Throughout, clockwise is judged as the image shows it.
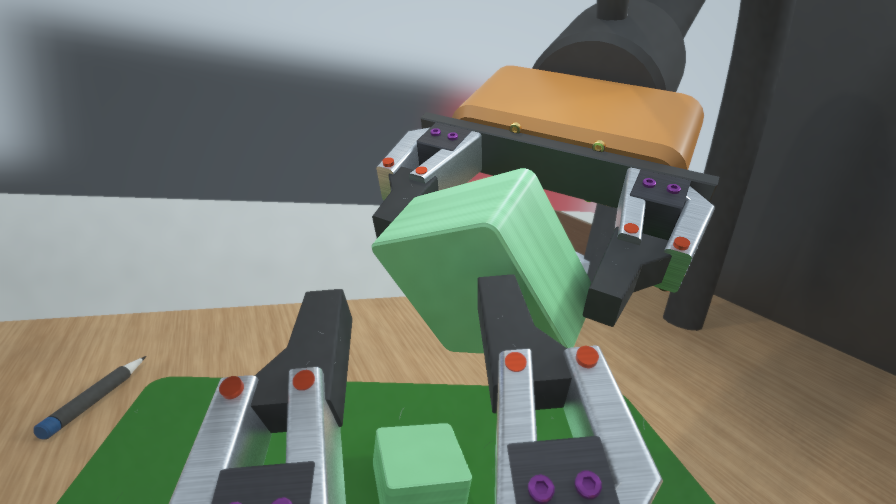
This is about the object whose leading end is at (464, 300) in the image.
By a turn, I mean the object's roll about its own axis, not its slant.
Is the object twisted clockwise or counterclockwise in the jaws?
Counterclockwise

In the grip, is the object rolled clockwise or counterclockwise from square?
Counterclockwise
